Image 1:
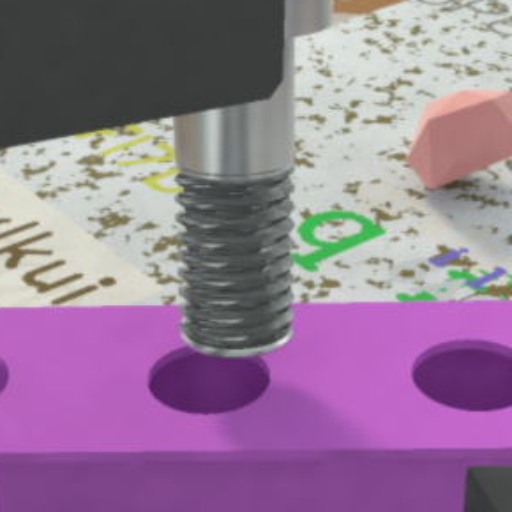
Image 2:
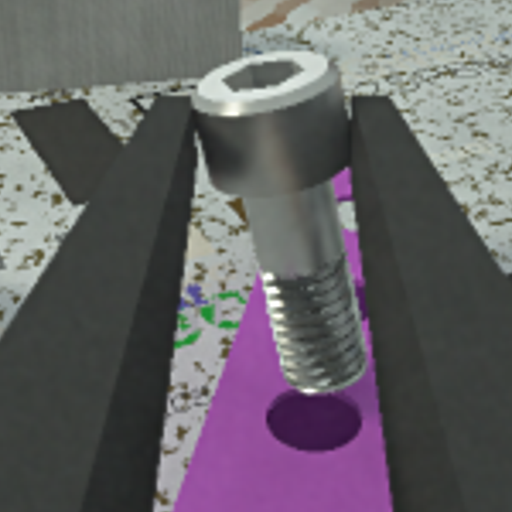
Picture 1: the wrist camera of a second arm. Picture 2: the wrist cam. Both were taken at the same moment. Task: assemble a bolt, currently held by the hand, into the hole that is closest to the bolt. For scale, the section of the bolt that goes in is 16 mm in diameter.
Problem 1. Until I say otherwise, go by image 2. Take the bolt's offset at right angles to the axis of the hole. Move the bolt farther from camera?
No

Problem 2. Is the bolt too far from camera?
Yes

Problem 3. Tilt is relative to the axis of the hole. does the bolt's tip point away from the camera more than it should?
no

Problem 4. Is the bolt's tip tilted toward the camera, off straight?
Yes.

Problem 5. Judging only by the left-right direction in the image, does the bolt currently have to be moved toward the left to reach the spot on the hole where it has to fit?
Yes

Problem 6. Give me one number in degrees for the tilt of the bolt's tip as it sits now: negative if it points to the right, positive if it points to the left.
-12°

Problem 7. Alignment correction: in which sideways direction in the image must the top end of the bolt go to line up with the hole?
Right
